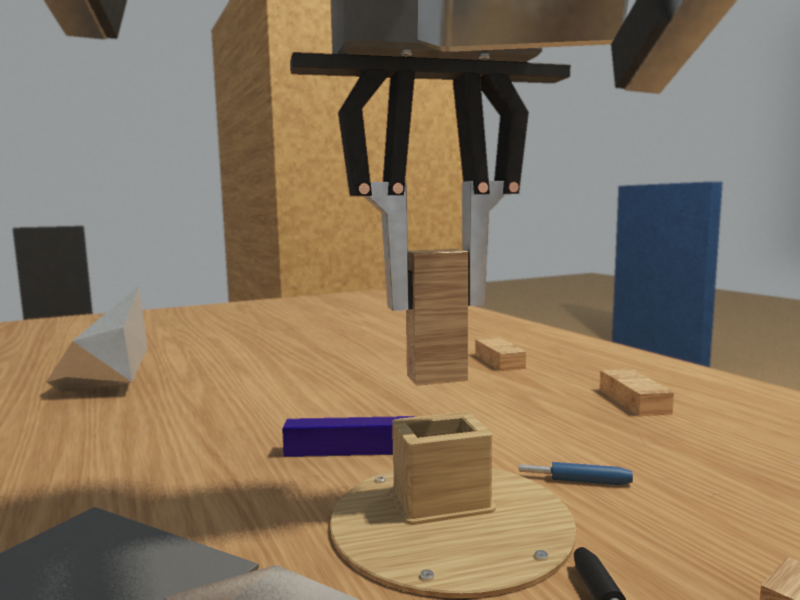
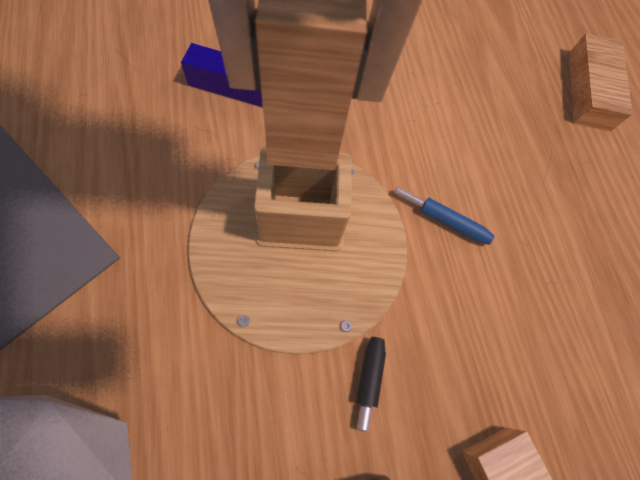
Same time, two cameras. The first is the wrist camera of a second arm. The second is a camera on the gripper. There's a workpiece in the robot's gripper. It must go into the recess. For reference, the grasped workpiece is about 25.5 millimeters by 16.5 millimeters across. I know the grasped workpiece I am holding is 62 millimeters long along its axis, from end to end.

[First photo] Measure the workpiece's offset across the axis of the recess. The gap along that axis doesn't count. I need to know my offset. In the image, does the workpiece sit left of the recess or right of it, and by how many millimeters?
Left of it, 2 mm
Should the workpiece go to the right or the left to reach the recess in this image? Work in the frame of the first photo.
The right
